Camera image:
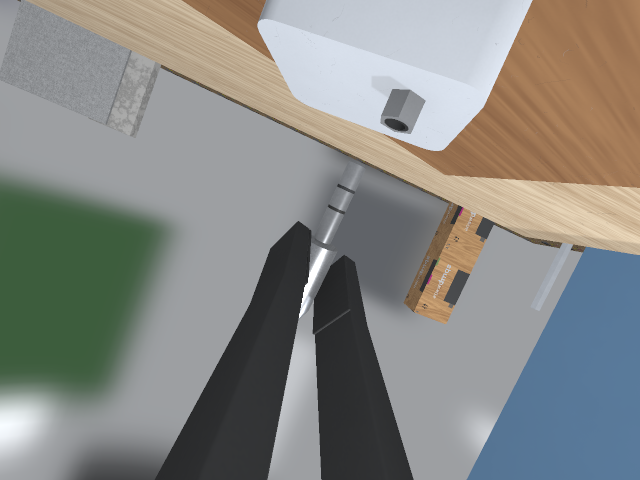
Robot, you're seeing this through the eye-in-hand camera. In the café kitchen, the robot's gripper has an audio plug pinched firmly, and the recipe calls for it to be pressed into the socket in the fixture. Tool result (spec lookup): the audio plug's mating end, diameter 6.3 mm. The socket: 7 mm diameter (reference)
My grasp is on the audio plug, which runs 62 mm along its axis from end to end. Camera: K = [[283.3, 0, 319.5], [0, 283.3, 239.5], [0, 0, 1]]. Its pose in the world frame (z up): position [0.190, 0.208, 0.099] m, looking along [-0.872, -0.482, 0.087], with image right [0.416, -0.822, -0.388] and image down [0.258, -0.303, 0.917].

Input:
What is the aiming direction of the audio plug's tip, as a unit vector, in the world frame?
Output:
[0.13, 0.03, -0.99]
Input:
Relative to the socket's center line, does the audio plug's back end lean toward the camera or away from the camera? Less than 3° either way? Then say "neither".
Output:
away
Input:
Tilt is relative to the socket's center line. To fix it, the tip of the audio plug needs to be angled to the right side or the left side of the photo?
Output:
It needs to be angled to the left side.
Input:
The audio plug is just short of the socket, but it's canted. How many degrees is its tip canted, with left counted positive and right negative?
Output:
-2.4°
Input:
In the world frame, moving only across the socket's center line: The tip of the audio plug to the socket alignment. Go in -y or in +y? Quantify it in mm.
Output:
-y, 13 mm
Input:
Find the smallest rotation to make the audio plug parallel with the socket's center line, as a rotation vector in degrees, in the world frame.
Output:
[-2, 7, 0]
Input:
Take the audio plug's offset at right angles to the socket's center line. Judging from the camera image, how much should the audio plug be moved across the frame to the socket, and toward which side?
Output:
7 mm toward the right
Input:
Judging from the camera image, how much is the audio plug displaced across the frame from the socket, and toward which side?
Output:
7 mm toward the left
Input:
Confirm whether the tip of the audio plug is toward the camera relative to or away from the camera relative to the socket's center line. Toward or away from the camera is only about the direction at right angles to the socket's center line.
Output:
toward
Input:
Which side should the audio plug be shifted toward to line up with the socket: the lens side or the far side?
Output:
the far side
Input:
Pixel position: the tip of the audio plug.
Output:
x=358, y=162
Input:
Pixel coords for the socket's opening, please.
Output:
x=396, y=125
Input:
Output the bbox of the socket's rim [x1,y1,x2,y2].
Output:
[387, 120, 405, 129]
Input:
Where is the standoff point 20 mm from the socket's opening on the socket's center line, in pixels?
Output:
x=374, y=175
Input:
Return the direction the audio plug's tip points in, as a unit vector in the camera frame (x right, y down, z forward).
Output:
[0.41, -0.89, -0.21]
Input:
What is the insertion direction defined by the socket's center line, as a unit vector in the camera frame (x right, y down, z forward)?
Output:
[0.39, -0.92, -0.09]
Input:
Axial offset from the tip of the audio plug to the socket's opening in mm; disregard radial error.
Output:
21 mm
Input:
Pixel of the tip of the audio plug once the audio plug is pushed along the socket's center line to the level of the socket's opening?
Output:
x=384, y=101
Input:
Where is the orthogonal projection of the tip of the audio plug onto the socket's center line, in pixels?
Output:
x=373, y=177
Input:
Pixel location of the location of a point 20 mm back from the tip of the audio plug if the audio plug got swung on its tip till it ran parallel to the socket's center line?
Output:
x=334, y=218
